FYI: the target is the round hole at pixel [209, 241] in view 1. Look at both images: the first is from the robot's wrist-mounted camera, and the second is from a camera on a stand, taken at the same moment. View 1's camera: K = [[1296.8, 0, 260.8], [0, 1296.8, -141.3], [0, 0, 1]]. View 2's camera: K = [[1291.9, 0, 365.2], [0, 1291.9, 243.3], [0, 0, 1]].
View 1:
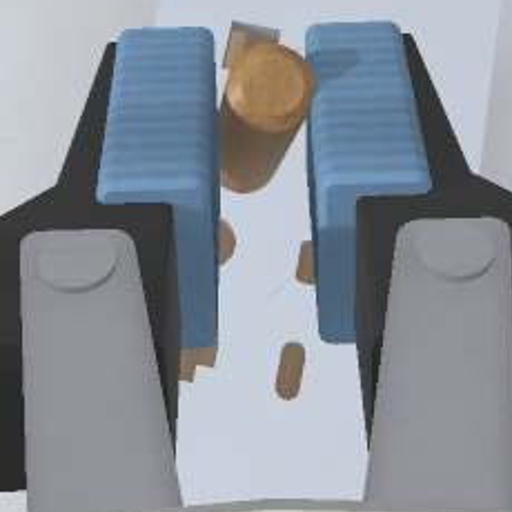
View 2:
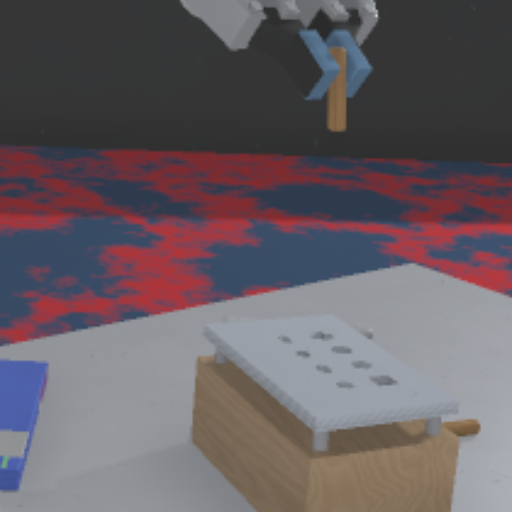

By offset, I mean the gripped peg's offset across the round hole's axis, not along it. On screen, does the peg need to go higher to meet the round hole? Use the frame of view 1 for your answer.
Yes
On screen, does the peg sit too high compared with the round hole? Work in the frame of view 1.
No
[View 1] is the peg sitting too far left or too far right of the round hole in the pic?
too far right
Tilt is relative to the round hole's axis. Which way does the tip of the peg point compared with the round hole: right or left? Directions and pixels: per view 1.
Left
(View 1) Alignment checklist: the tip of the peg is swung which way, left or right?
left
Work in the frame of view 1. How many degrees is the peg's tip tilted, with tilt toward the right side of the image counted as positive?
-6°
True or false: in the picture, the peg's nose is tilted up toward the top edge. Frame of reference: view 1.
True
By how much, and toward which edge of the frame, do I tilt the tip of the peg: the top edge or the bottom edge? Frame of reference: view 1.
3° toward the bottom edge
